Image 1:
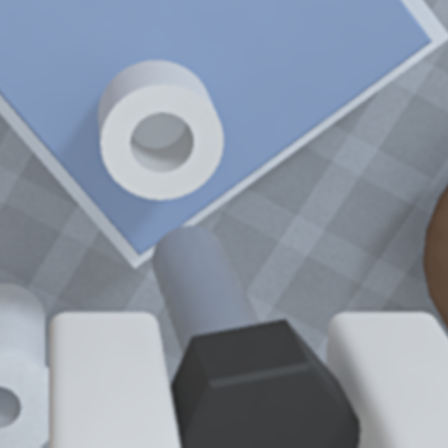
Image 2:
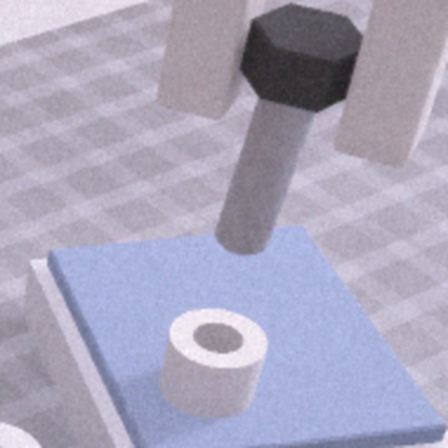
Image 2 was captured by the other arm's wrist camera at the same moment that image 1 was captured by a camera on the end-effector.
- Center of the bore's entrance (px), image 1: (162,142)
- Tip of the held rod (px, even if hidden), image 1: (186,255)
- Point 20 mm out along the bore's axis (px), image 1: (175,192)
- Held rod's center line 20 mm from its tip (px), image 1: (218,330)
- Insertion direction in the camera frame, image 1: [0.00, -0.23, 0.97]
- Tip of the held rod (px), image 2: (239,243)
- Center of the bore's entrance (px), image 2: (218,337)
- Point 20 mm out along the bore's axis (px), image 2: (237,256)
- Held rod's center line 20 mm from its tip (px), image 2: (270,152)
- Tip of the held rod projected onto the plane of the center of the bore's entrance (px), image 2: (212,356)
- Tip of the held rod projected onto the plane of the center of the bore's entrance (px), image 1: (167,179)
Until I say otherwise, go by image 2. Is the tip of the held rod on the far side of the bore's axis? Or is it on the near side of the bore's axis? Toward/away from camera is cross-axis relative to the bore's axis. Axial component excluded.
Near side
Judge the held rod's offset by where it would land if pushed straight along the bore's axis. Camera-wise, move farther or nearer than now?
Farther
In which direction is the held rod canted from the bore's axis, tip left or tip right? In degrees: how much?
5° left
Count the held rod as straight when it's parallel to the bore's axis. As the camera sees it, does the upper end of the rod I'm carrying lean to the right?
Yes
